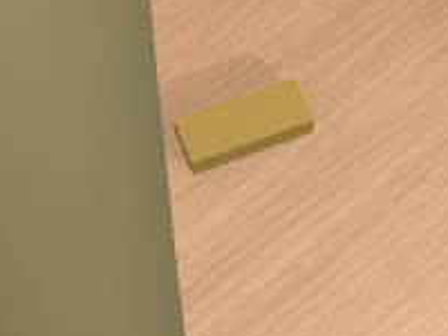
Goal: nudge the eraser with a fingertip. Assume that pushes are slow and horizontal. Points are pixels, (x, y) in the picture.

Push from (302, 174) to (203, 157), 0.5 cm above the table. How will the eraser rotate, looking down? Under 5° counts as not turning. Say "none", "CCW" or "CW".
CW
